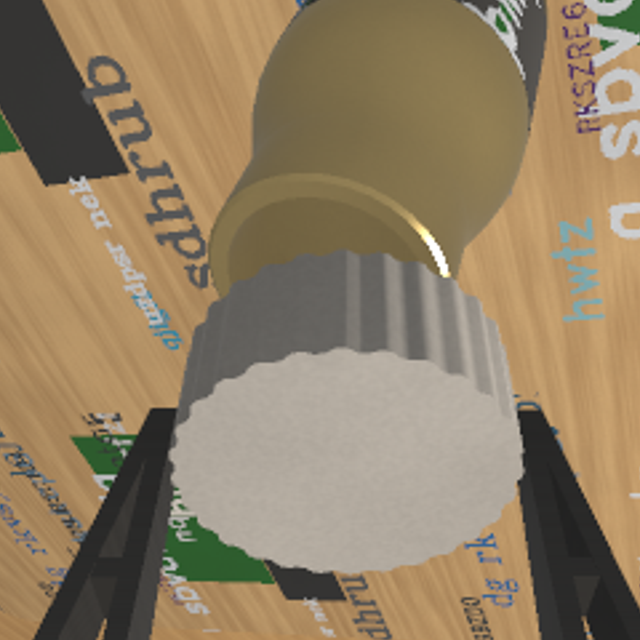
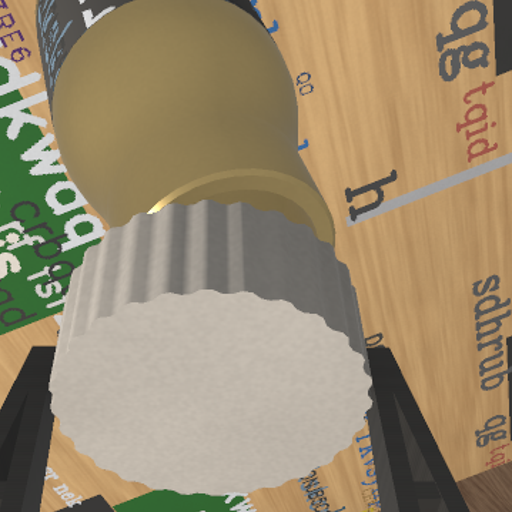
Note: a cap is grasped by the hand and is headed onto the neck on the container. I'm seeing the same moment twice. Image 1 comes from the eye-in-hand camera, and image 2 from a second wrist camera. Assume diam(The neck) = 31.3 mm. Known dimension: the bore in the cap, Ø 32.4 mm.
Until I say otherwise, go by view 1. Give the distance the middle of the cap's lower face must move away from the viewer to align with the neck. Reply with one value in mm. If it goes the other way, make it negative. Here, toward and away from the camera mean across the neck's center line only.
-1.2
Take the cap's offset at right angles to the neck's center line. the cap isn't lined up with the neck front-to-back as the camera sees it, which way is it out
back, away from the camera
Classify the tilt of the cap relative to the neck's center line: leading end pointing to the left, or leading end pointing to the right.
left
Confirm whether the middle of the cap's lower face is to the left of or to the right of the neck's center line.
right
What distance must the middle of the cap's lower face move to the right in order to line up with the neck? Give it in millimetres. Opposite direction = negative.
-6.3
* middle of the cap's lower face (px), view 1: [347, 377]
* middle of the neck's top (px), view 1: [326, 285]
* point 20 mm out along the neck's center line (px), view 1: [280, 398]
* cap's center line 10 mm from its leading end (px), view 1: [347, 443]
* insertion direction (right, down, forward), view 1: [0.21, -0.68, 0.70]
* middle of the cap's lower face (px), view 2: [212, 316]
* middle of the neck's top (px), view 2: [232, 264]
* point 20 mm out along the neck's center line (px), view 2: [271, 367]
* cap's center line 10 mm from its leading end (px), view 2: [211, 376]
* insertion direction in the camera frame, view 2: [-0.25, -0.68, 0.69]
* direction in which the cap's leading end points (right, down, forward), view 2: [-0.02, -0.70, 0.71]
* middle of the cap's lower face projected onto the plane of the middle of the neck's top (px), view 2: [191, 255]
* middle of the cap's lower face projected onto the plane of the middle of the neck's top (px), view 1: [370, 310]
